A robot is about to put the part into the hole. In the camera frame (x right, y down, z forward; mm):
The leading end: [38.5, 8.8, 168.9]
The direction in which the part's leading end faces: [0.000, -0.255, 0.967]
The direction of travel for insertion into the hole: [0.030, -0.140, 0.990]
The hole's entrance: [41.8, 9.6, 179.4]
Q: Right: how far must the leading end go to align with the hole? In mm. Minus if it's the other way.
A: 3
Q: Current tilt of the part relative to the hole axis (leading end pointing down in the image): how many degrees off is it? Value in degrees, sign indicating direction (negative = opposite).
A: -7
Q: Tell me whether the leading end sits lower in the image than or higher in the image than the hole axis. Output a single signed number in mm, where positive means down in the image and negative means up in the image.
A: -2
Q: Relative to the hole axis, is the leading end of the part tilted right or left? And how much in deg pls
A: Left, 2°
